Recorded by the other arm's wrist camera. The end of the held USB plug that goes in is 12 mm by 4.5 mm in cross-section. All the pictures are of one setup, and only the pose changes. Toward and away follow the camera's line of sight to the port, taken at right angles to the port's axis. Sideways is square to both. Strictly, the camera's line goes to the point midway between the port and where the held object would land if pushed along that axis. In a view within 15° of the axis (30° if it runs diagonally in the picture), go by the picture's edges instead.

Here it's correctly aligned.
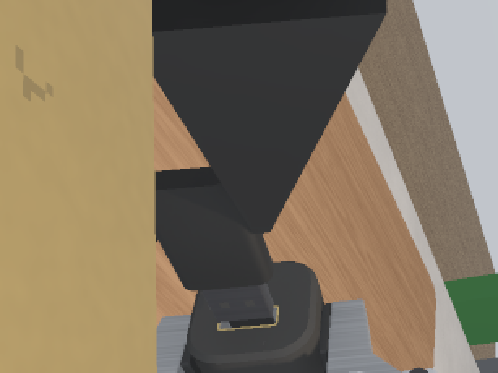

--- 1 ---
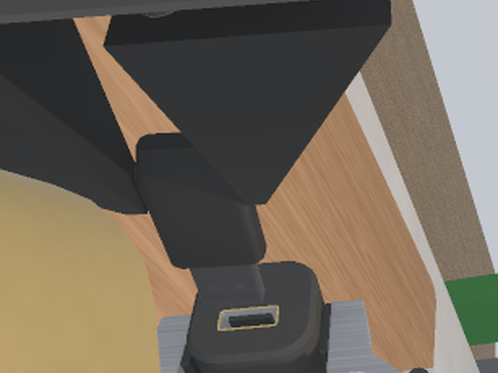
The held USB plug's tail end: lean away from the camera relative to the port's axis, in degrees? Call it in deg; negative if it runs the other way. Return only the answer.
4

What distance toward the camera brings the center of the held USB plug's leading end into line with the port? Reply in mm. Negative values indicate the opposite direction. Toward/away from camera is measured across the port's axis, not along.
-1

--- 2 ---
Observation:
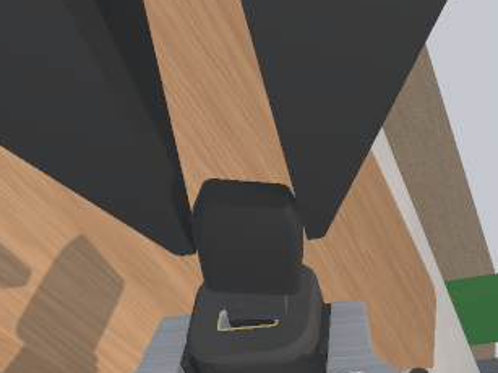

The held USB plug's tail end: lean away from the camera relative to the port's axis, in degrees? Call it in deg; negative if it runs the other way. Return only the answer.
-14

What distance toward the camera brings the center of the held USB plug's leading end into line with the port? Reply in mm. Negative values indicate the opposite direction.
-5

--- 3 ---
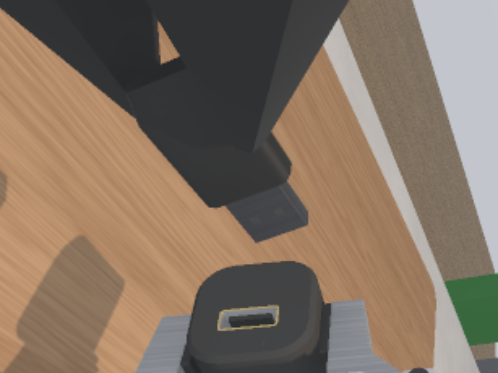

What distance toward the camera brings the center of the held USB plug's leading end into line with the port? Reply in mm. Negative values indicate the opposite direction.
2

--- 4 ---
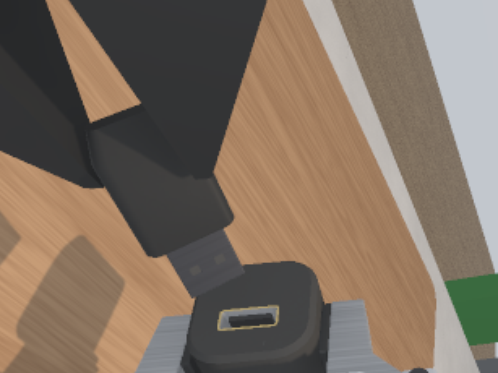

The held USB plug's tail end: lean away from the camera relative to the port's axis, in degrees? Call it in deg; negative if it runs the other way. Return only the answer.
14

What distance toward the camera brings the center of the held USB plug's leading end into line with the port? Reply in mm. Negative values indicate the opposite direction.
4

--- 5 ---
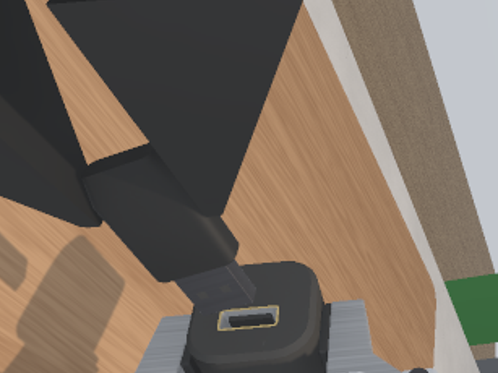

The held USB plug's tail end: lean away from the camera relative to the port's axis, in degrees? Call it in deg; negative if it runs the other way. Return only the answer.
11

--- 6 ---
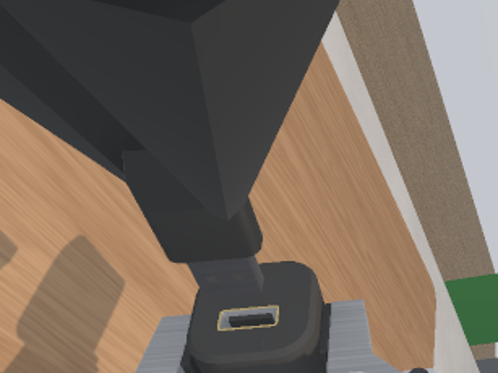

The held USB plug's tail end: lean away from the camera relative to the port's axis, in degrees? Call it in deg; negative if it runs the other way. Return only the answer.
0

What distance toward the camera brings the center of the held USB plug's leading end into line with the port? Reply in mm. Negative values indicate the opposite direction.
0

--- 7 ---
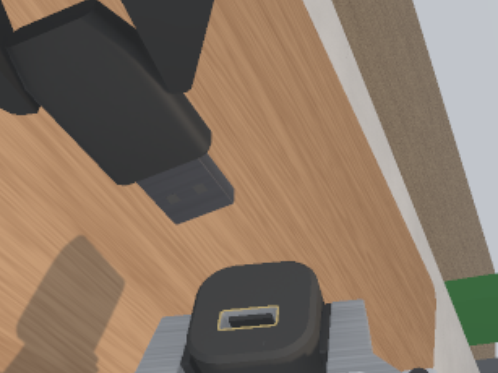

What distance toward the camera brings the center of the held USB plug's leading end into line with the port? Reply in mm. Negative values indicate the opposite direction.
1
